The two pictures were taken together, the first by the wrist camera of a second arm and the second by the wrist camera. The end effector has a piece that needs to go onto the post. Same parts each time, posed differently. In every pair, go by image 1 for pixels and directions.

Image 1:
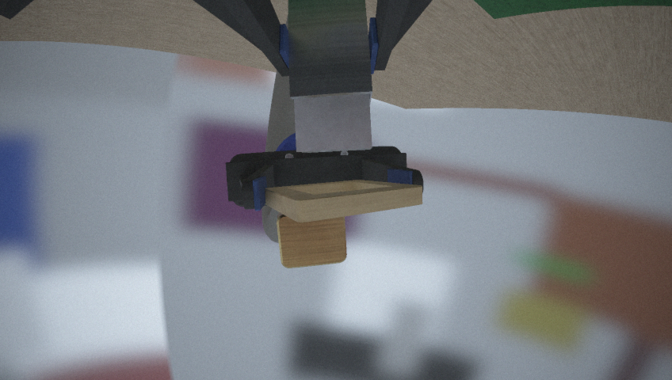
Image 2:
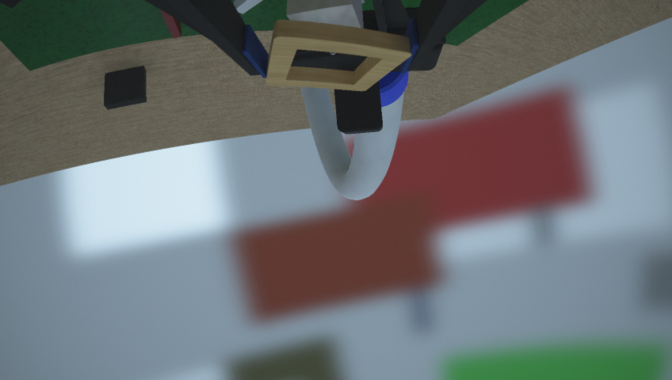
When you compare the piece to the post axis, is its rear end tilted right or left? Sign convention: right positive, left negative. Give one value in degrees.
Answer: 0
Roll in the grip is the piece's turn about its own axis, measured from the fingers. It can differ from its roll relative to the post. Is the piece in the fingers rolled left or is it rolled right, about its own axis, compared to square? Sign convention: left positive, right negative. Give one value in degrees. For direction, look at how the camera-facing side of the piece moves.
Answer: -19
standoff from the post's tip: 1.3 cm

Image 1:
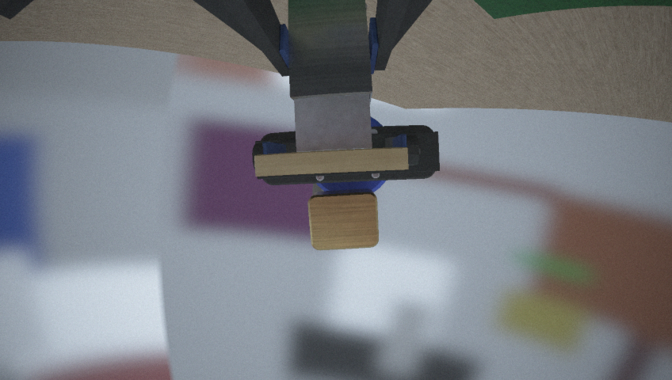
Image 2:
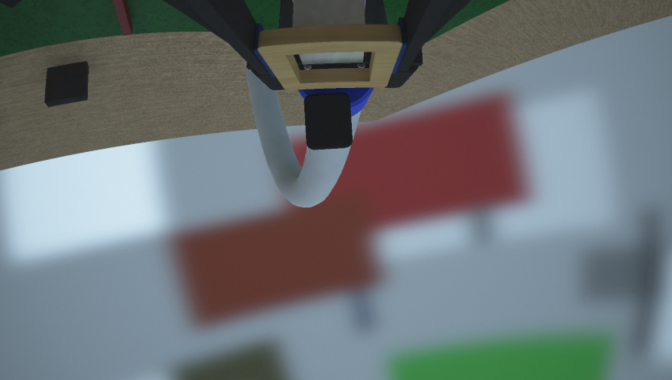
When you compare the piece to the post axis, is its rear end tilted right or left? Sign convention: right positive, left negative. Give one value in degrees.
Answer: 0
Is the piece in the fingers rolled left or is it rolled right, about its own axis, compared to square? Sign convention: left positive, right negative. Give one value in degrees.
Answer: 0
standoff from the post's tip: 0.0 cm

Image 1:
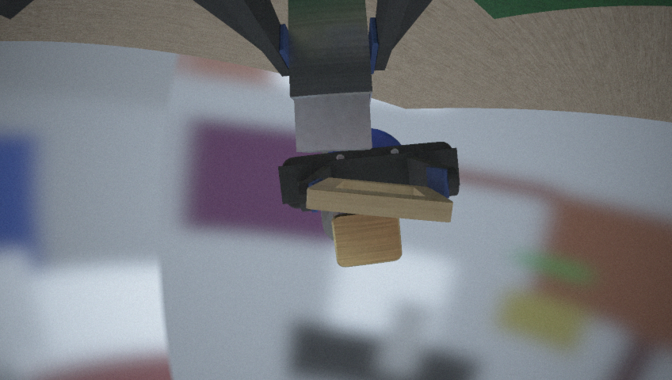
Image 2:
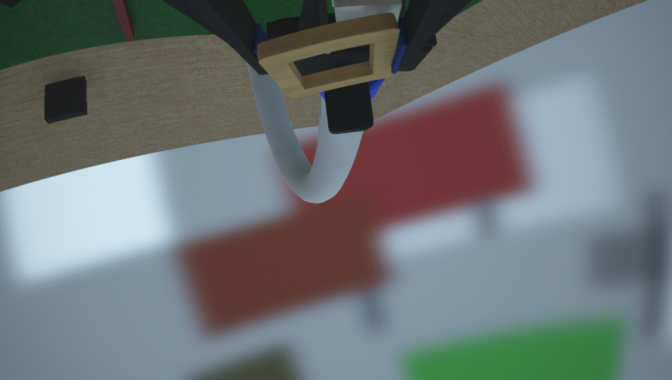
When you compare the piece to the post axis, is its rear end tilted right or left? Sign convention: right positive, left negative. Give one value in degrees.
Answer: -8
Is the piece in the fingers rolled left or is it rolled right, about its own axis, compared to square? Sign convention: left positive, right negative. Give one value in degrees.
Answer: 3
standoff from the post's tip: 1.3 cm

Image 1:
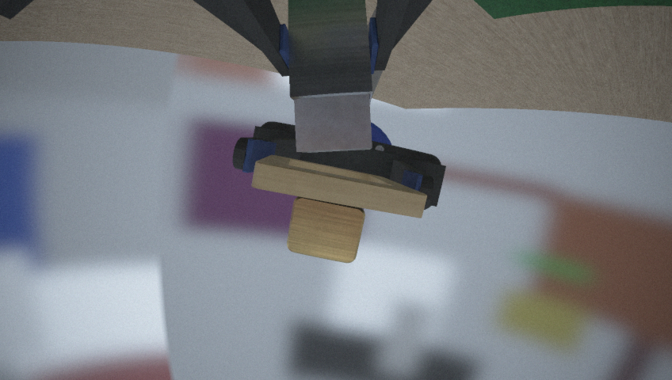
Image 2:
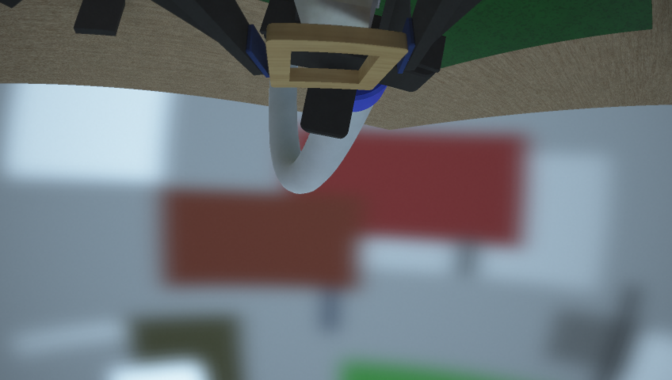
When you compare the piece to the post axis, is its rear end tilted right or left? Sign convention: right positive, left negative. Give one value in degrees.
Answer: -15
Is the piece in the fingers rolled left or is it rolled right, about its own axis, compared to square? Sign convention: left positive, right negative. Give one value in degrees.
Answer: -12
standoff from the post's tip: 0.6 cm
